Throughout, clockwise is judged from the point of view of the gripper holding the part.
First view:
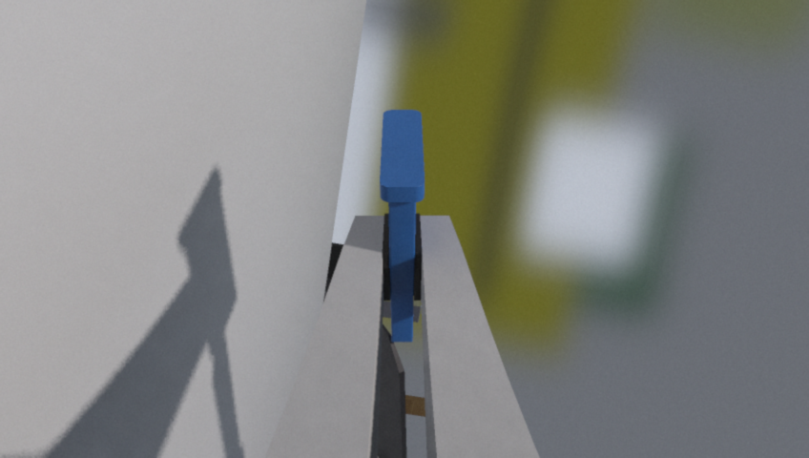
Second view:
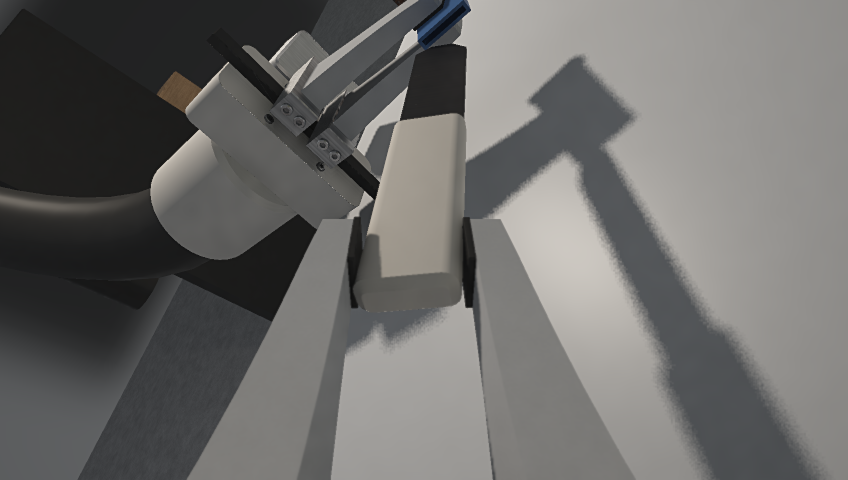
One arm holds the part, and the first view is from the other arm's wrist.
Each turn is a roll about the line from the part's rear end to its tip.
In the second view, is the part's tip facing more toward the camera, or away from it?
Away

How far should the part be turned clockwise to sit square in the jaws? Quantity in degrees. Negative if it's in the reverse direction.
11.2
